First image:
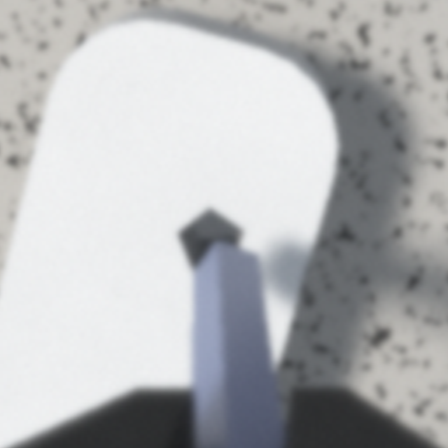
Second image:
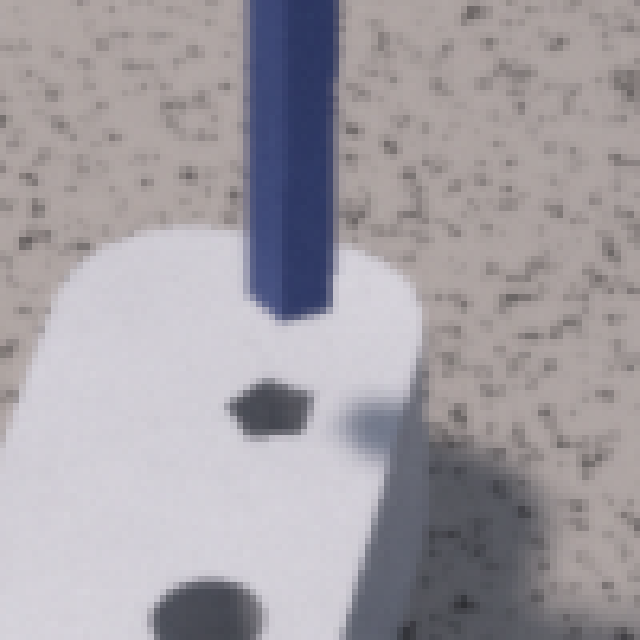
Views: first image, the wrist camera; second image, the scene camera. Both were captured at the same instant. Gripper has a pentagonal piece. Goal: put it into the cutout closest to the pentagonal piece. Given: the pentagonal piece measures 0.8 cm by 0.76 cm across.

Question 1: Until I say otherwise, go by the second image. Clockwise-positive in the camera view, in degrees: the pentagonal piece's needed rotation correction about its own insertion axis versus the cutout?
16°
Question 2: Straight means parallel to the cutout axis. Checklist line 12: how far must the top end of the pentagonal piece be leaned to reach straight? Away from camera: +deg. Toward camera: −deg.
2°
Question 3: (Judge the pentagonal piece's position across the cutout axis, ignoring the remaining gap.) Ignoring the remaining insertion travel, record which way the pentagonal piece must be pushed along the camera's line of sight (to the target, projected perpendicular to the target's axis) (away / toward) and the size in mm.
Away, 1 mm
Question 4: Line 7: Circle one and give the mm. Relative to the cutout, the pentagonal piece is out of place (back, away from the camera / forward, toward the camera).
Forward, toward the camera, 1 mm
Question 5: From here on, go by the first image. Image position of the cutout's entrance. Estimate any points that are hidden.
[211, 242]
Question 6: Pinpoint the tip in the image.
[229, 274]
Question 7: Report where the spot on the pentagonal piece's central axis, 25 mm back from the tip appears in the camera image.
[233, 334]
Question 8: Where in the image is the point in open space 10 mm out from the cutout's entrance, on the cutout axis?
[207, 258]
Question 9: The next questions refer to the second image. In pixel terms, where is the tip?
[293, 293]
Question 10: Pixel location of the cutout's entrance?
[271, 409]
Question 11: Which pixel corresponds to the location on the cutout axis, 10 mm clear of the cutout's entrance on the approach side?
[266, 329]
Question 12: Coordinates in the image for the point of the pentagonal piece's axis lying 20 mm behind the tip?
[294, 124]
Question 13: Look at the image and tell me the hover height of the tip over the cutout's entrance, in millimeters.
15
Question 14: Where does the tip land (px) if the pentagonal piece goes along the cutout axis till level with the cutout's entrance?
[300, 413]
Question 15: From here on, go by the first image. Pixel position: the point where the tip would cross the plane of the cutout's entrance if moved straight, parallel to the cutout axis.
[232, 249]
